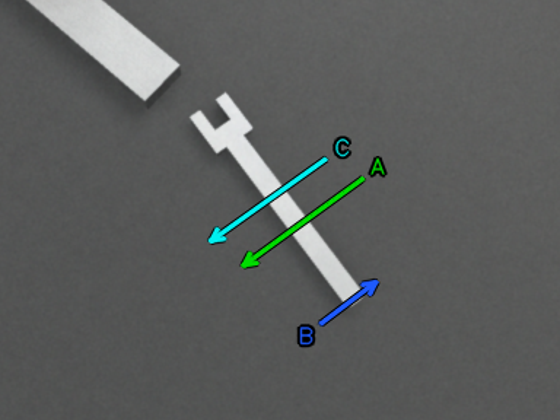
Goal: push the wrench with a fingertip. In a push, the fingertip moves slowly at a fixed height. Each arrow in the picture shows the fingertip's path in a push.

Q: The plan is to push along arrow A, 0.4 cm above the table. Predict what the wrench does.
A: It slides, and turns clockwise by about 40° (seen from above).
